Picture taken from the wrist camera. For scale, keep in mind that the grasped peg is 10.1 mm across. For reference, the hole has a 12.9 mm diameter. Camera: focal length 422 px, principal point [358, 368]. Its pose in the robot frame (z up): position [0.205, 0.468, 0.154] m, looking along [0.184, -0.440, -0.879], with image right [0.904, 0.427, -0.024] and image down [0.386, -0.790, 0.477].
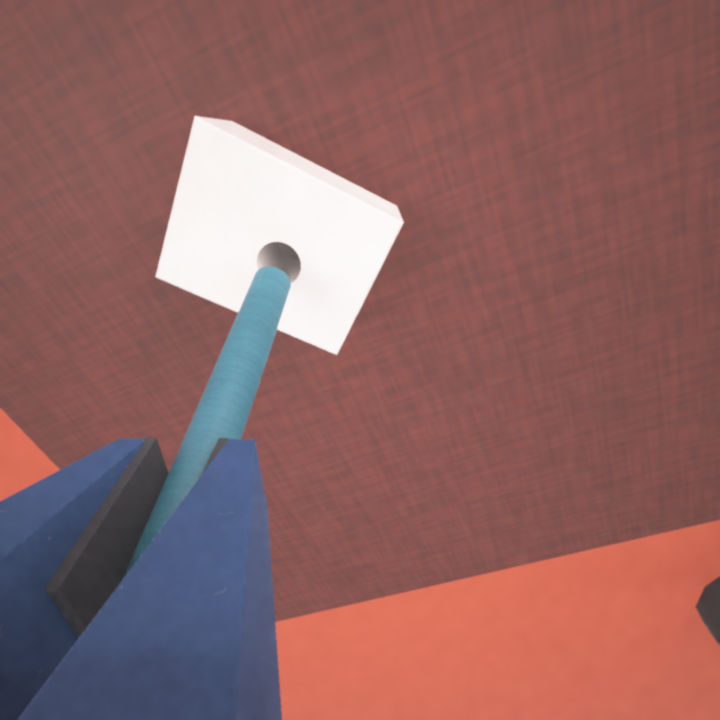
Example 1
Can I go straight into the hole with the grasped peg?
Not yet. Swing the grasped peg's back end 4° to the right and 20° toward the top of the picture, pivoting on its tip. Move the grasped peg 0.0018 m toward the top of the picture. Then slide it straight in.
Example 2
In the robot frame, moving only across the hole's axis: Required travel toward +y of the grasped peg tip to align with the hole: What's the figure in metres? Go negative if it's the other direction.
0.0017
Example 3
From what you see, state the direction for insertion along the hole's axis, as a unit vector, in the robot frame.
[0.00, 0.00, -1.00]
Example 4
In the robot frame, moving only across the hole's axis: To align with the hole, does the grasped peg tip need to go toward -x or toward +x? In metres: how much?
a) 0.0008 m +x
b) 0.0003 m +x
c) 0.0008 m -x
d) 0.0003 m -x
c
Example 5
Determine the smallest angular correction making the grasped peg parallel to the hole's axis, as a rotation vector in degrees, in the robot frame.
[-20, -5, 0]
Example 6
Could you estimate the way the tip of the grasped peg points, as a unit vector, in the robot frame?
[-0.08, 0.34, -0.94]
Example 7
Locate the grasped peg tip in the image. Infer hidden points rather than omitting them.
[273, 278]
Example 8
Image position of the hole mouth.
[278, 264]
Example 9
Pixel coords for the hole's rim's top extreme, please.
[276, 241]
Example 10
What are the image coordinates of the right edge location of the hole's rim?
[301, 264]
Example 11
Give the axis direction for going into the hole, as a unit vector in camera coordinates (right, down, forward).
[0.02, -0.48, 0.88]
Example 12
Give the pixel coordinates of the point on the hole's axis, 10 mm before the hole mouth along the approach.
[271, 274]
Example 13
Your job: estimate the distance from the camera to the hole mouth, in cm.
12.7 cm
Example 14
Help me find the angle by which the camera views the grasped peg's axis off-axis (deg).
40°
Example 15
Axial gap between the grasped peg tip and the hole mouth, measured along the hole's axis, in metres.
0.0083 m
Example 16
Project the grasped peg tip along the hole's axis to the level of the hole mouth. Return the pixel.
[279, 270]
